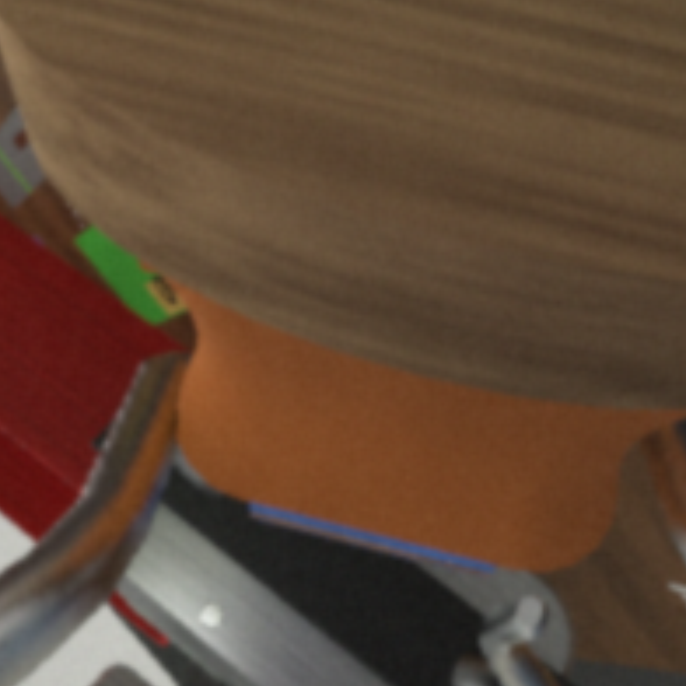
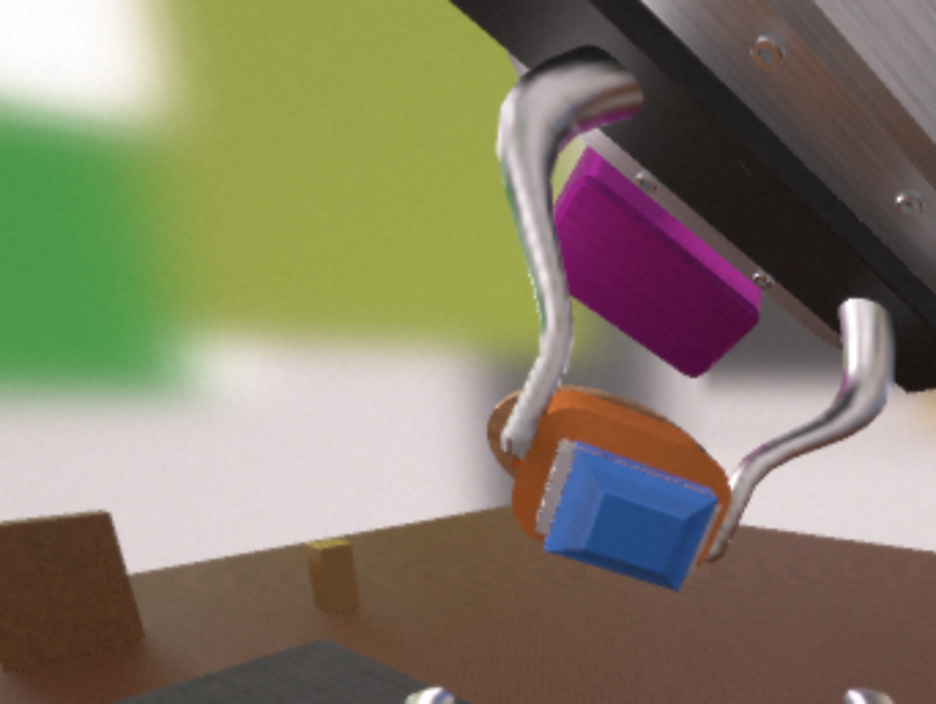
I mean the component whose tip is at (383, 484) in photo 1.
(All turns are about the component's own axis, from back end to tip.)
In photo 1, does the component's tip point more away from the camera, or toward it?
away

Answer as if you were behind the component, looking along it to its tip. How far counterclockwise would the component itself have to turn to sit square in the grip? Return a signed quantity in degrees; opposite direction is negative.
12

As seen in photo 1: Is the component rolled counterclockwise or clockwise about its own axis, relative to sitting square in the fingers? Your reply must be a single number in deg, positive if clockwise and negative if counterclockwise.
12

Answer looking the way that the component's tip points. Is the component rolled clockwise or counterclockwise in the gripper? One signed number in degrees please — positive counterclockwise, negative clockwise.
-12

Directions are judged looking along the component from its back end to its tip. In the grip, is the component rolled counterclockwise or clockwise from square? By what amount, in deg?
clockwise, 12°
